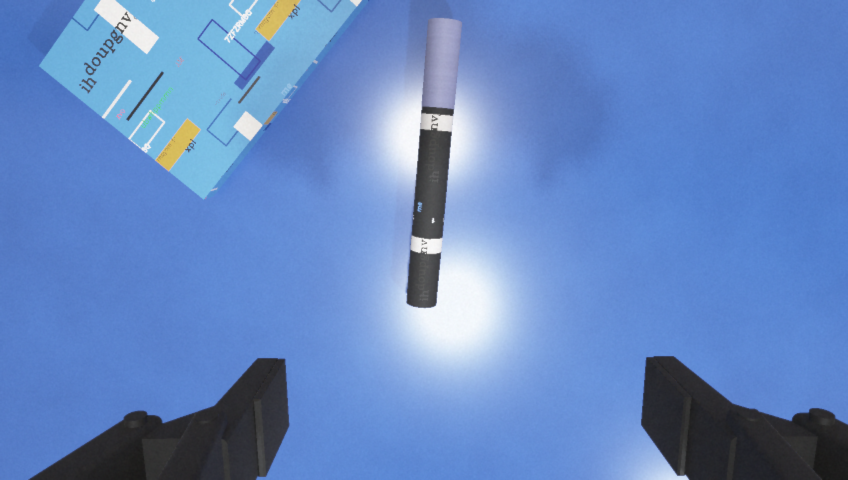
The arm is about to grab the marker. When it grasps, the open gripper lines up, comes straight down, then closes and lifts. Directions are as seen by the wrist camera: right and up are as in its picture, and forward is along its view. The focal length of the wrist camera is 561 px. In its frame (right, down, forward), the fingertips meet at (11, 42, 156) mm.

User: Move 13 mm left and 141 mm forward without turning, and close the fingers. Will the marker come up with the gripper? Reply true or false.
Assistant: false
